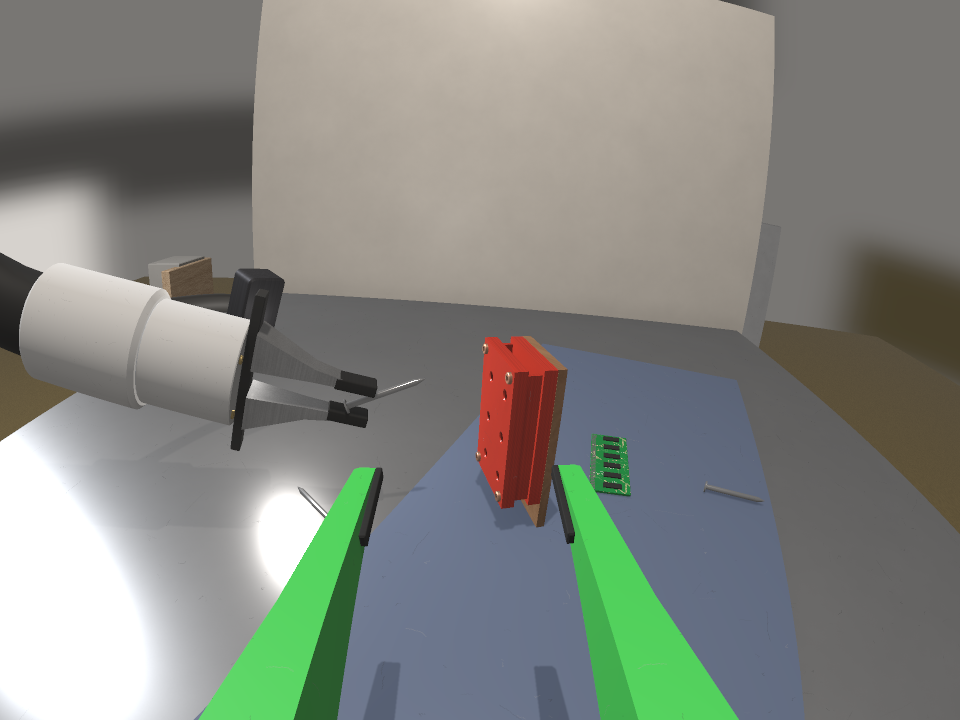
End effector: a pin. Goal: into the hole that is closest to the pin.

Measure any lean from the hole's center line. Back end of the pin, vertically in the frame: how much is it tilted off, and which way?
16°, down
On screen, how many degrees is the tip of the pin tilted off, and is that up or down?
16°, up
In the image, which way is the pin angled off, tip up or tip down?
Tip up
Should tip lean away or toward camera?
away
